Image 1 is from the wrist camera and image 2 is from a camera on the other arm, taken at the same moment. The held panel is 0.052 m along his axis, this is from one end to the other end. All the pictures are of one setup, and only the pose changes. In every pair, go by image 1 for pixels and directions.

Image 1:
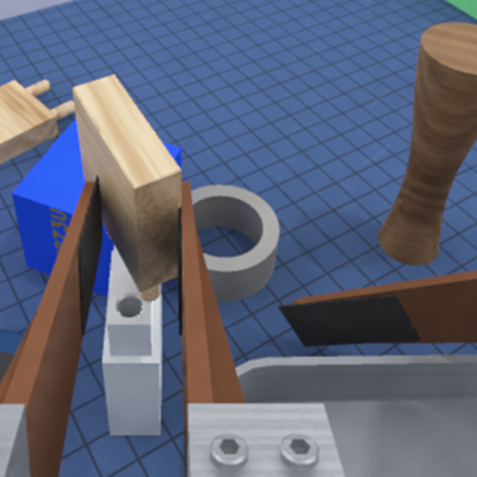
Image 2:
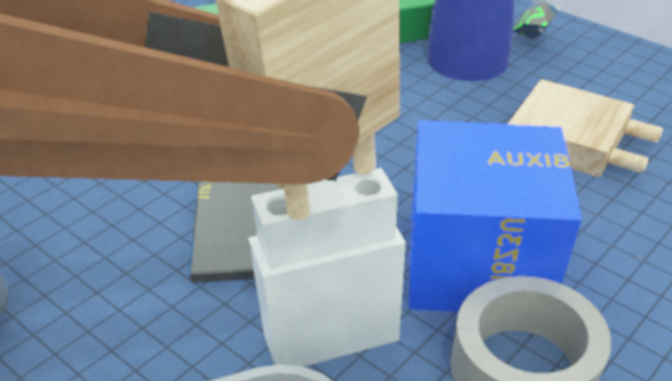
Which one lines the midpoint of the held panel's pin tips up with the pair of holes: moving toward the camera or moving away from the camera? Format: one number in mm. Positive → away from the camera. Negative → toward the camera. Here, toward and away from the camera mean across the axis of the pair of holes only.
-2.2

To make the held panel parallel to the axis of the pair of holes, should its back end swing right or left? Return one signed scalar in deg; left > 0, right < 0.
-1

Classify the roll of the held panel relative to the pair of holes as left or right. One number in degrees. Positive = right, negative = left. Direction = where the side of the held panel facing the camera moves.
27
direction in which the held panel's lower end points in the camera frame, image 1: [0.00, 0.77, 0.64]
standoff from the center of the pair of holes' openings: 0.8 mm

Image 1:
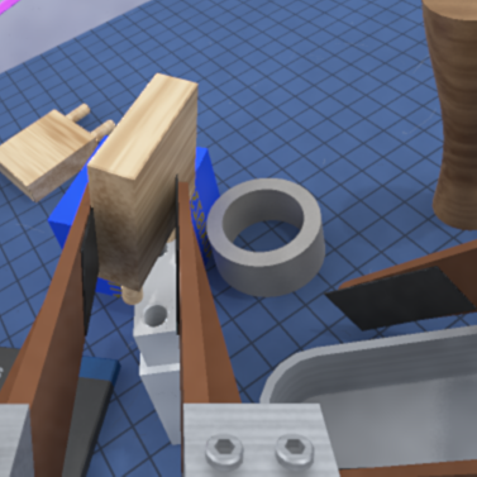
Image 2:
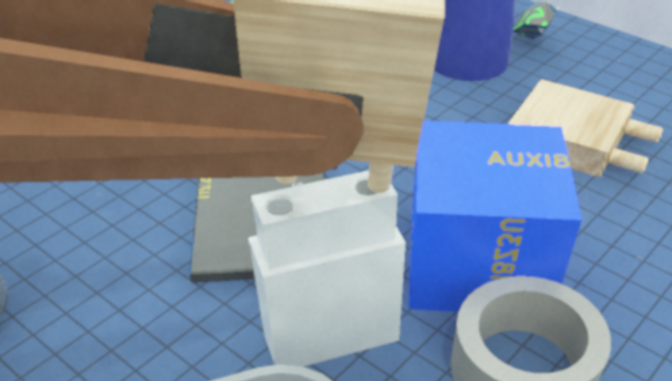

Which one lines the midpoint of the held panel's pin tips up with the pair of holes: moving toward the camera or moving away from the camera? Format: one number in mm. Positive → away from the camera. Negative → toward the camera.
-2.5

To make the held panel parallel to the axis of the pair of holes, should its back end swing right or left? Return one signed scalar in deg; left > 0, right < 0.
12

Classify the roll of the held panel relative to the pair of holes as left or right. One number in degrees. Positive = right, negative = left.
-23
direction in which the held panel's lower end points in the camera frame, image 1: [0.00, 0.80, 0.60]
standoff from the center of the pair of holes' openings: 3.1 mm

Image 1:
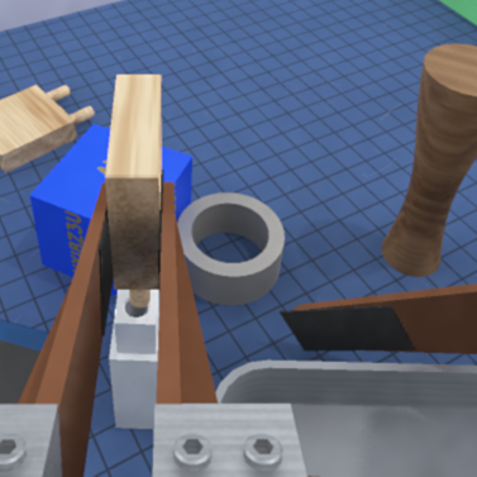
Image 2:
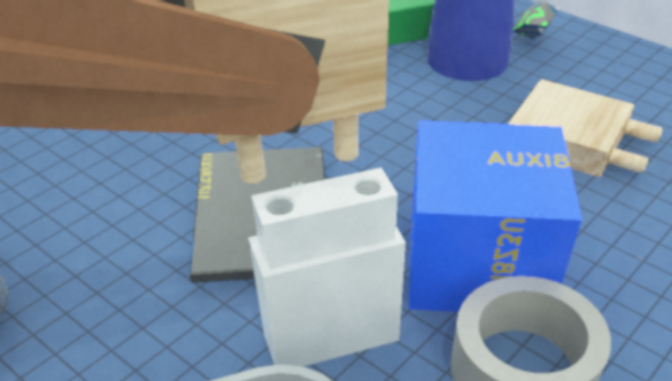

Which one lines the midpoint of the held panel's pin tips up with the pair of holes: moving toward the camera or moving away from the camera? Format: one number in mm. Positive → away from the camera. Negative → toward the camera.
5.7

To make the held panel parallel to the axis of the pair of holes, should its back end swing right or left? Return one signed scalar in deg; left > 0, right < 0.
0

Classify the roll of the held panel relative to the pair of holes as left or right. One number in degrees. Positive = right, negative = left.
2
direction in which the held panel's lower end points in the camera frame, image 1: [0.00, 0.80, 0.60]
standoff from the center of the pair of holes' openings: 10.7 mm

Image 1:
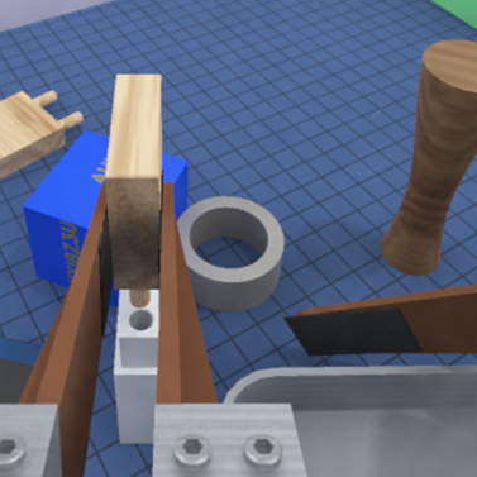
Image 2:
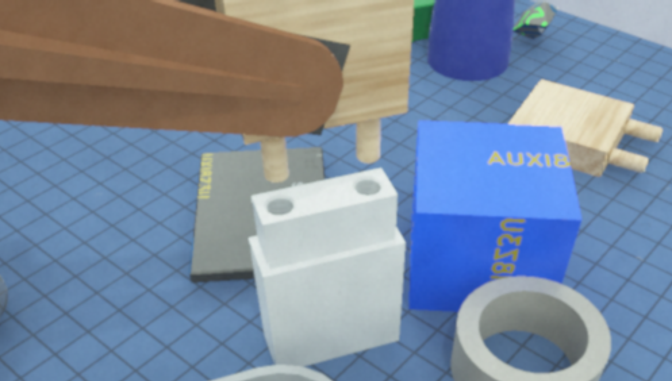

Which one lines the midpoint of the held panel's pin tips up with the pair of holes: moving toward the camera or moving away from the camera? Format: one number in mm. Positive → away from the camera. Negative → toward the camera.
0.0

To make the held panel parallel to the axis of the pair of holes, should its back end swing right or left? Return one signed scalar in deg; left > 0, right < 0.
0

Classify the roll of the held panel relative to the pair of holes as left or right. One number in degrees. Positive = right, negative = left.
0
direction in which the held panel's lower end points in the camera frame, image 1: [0.00, 0.80, 0.60]
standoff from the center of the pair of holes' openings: 8.2 mm

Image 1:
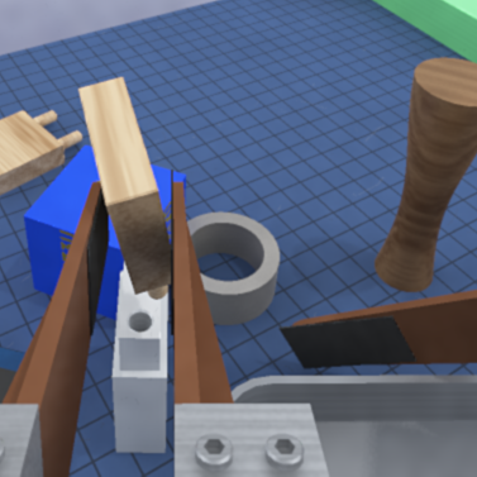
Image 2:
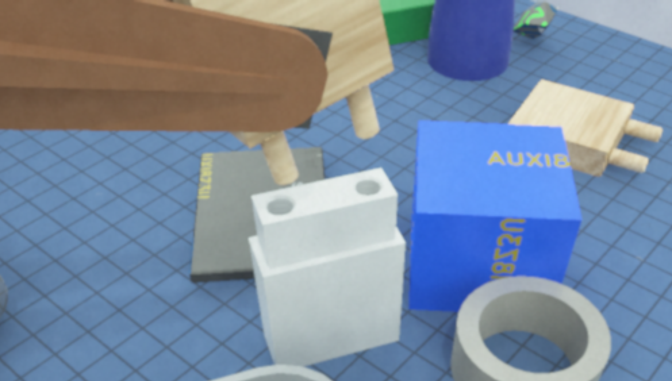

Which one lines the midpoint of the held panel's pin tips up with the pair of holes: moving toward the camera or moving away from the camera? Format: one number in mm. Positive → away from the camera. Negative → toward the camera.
-0.7

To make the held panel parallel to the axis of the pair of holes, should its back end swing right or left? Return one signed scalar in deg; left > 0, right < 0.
-8

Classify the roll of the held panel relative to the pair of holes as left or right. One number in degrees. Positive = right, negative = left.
14
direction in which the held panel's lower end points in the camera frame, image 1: [0.12, 0.70, 0.70]
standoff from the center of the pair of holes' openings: 12.4 mm
